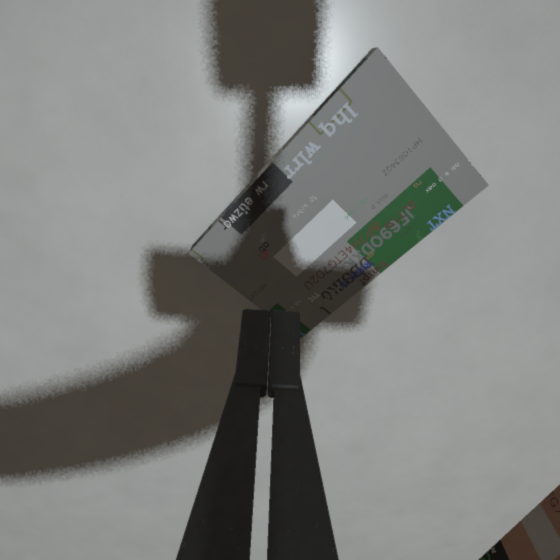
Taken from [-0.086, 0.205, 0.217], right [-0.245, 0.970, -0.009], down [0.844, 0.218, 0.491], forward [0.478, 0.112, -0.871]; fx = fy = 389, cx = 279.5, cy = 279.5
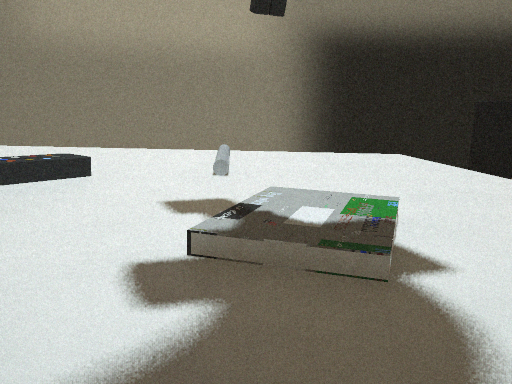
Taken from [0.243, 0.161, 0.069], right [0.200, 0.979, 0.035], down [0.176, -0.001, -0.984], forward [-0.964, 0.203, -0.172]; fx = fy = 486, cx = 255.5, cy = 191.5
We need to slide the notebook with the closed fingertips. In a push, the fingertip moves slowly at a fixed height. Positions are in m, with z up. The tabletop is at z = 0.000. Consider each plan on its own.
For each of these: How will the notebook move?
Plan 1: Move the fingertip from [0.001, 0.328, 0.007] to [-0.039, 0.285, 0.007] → It slides, and turns counterclockwise by about 20° (seen from above).
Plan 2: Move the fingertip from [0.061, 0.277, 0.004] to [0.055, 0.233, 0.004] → It slides, and turns clockwise by about 20° (seen from above).
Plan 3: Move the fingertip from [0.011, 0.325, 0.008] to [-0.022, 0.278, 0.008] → It slides, and turns counterclockwise by about 10° (seen from above).
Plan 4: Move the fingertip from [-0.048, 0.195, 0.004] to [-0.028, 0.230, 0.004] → It slides along with almost no turn.
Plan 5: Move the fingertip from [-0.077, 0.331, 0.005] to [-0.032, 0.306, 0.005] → It slides, and turns clockwise by about 15° (seen from above).
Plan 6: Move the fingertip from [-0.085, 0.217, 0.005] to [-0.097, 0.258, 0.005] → It slides, and turns clockwise by about 15° (seen from above).
